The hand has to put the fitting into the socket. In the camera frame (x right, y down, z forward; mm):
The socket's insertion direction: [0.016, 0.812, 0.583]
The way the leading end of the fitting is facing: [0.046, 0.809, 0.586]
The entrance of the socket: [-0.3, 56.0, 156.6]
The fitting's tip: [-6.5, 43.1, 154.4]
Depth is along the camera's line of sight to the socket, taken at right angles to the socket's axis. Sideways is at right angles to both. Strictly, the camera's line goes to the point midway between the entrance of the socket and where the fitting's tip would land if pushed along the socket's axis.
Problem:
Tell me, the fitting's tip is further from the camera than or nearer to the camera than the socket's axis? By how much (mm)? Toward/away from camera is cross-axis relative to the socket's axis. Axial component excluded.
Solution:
6.1 mm further
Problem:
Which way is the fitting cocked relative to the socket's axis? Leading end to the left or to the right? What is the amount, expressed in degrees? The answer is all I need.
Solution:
2° right
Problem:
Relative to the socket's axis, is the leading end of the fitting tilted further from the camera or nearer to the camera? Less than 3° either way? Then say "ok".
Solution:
ok
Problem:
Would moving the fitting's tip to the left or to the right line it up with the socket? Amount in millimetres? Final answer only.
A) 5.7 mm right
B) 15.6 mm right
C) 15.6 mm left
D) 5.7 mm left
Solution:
A
